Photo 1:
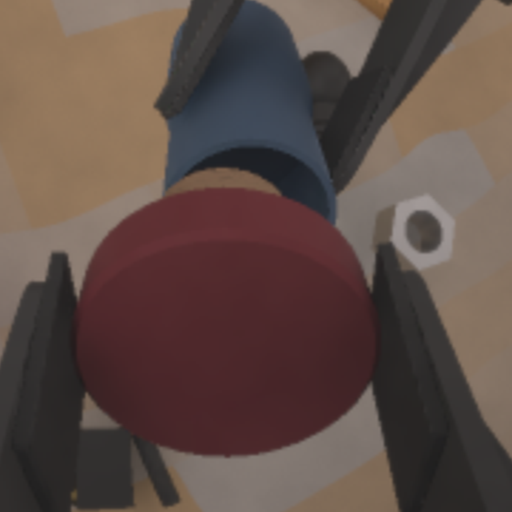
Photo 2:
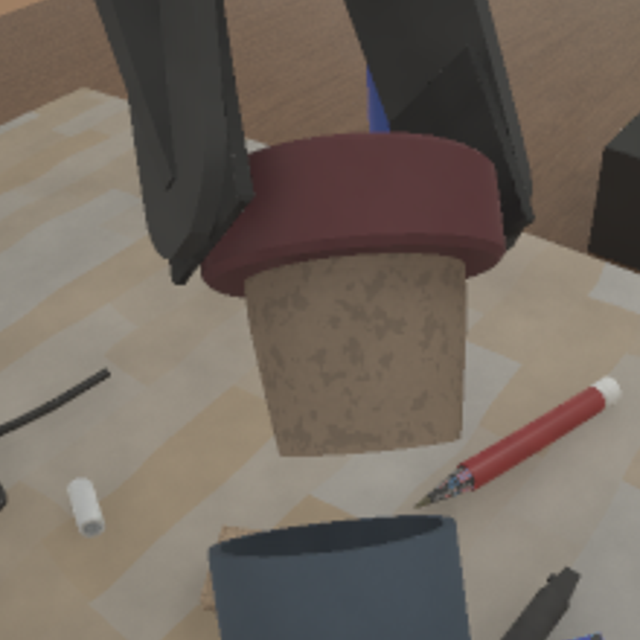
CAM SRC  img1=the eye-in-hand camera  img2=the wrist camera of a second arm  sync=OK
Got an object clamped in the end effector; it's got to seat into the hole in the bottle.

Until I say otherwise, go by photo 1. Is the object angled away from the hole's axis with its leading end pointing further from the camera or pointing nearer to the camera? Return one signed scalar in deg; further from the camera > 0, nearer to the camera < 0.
2.6

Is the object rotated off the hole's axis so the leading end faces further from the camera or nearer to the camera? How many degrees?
2.6° further

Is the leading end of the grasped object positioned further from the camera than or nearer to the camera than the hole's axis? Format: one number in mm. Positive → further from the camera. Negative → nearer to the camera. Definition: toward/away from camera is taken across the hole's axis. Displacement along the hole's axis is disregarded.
-4

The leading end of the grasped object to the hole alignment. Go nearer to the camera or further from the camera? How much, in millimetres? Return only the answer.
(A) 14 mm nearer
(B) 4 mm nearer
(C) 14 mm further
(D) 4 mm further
D

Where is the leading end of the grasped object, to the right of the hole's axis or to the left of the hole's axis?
left

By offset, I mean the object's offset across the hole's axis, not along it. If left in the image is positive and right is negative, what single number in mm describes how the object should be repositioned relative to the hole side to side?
-5 mm

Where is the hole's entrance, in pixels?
[249, 216]

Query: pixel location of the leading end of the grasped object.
[222, 229]

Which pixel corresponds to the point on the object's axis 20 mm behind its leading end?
[224, 297]

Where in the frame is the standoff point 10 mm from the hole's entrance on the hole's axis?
[252, 246]

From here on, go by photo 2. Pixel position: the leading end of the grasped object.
[370, 447]

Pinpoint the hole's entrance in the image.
[331, 535]

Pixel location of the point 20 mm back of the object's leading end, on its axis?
[355, 290]

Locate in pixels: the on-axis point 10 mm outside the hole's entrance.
[321, 458]

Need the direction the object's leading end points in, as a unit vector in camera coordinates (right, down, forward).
[0.10, 0.98, -0.15]

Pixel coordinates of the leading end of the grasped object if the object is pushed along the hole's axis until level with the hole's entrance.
[380, 530]

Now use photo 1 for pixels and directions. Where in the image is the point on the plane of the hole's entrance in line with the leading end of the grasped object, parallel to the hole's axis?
[221, 197]

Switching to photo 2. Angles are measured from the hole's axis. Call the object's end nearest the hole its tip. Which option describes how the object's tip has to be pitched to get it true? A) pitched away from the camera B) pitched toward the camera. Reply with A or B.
B
